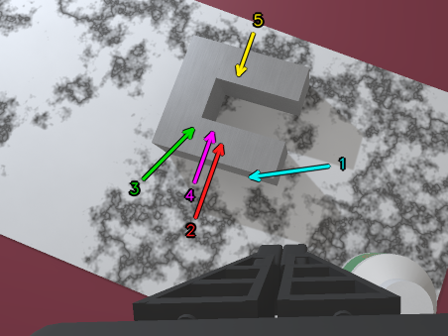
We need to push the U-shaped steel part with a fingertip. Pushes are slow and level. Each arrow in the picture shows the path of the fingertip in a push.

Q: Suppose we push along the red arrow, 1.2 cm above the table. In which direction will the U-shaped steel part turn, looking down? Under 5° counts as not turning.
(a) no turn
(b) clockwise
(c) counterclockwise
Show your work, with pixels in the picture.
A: The push goes from (195, 217) to (221, 145).
In the picture, it goes mostly up.
The center of mass is at (230, 110).
The push's line passes through the center of mass.
Pushing up, through the center of mass, slides it with almost no turn.
Answer: a
